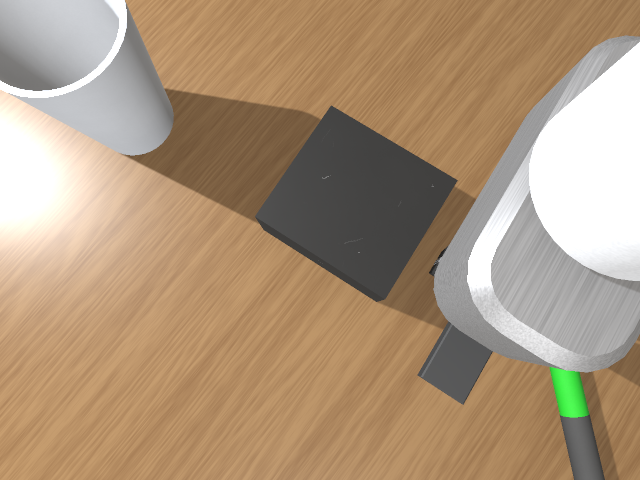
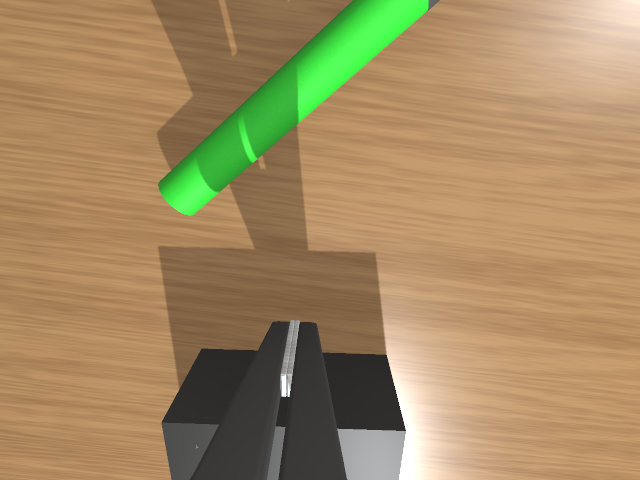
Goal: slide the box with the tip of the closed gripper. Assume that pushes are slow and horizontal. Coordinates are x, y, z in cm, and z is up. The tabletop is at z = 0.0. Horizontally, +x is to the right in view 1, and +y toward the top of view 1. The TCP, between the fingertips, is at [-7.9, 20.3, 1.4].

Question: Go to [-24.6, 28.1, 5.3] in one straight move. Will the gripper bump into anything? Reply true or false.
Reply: true
